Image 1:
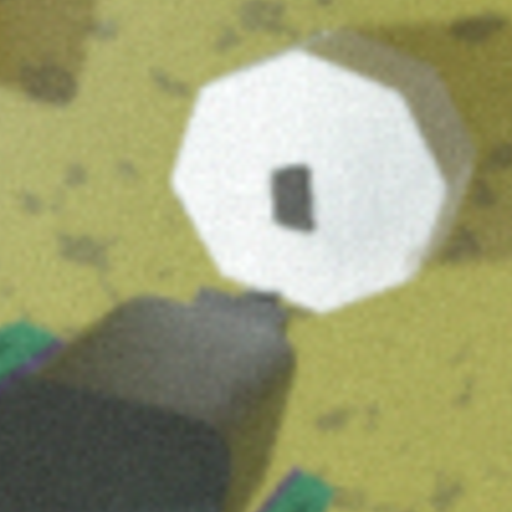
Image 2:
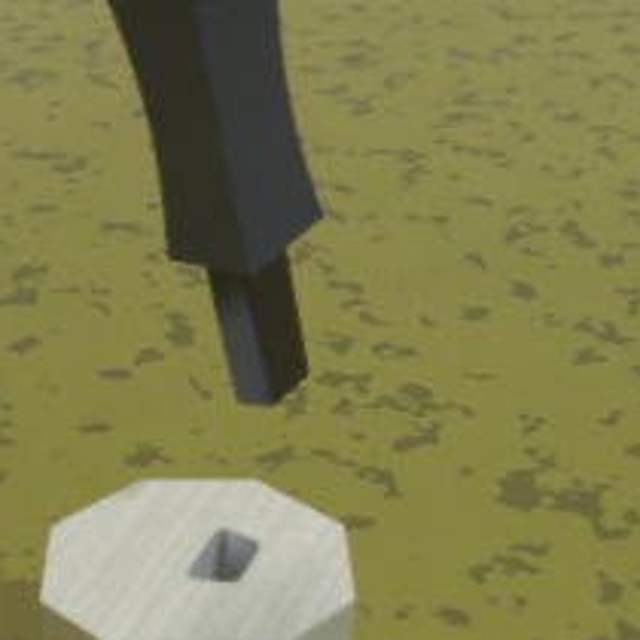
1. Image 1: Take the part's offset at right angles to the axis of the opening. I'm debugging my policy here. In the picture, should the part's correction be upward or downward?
Upward

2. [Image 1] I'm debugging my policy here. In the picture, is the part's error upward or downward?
Downward

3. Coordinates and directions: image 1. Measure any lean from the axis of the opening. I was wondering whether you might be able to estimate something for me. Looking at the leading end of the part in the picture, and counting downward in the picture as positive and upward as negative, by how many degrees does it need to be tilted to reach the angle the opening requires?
-7°

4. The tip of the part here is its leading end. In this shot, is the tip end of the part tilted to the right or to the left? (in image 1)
It's tilted to the left.

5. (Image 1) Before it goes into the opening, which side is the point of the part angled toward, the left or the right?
It's angled toward the left.

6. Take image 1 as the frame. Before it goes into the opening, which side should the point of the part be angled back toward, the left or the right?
It should be angled back toward the right.

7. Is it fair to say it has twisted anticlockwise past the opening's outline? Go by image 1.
No

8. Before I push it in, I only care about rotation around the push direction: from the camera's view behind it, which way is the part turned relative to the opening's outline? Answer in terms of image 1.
Clockwise
